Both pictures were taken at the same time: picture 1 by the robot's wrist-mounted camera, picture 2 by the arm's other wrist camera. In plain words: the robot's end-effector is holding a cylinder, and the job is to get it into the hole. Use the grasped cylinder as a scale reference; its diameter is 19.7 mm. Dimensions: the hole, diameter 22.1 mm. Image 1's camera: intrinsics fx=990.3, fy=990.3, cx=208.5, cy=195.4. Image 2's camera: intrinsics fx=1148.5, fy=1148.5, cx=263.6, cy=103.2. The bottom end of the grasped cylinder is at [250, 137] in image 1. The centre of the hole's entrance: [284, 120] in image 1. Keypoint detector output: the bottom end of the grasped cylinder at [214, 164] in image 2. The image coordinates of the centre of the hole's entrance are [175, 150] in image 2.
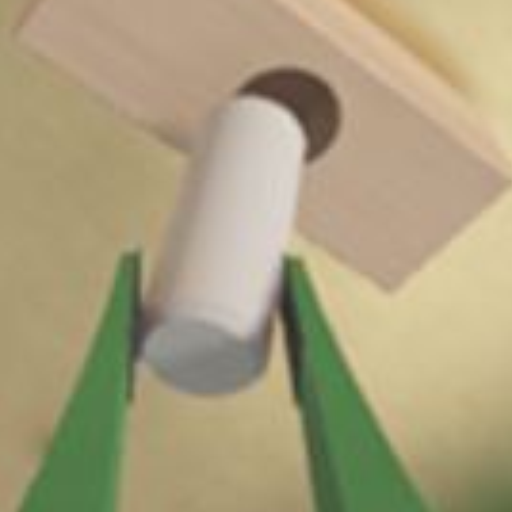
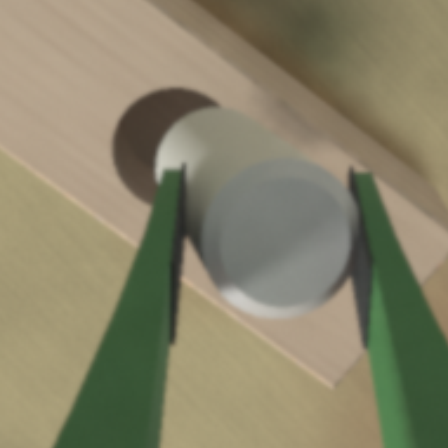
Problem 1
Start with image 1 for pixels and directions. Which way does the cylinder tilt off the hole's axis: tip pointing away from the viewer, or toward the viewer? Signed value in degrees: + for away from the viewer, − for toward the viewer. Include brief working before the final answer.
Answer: Tip at [250, 137]
50 mm back along its center line: [205, 332]
If it were straight, that would be at [267, 307]
The difference has a component of 21.4 px away from the viewer
At about 5.51 px/mm, that's 21.4 / 5.51 = 3.9 mm
Its rear end leans asin(3.9 / 50) = 4° that way, so its tip points toward the viewer
=> -4

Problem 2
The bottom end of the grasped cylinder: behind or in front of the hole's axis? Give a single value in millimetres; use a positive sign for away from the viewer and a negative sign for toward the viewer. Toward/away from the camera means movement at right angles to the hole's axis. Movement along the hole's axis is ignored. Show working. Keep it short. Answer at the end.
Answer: Image 1: tip at [250, 137], hole at [284, 120]
Image 2: tip at [214, 164], hole at [175, 150]
Let g be the gap along the axis, d the offset away from image 1's camera, and s the offset to the right in image 1
s ≈ -6.6 mm
In image 1 it looks 2.1 mm out along the axis: 0.47 g + 0.88 d + 0.03 s = 2.1
In image 2 it looks 1.2 mm out along the axis: 0.27 g - 0.9 d + 0.34 s = 1.2
Solving: g = 7.7 mm, d = -1.5 mm
=> -1.5
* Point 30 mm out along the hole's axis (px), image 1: [298, 204]
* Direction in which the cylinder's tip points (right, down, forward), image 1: [0.16, -0.61, 0.78]
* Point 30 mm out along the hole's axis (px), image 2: [165, 203]
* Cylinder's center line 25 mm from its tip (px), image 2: [240, 193]
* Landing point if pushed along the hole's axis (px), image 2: [215, 152]
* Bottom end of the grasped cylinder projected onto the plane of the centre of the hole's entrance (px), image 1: [248, 117]

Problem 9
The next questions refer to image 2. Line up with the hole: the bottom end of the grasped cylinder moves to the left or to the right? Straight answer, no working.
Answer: Left

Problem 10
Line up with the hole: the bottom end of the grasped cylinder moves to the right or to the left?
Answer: Left
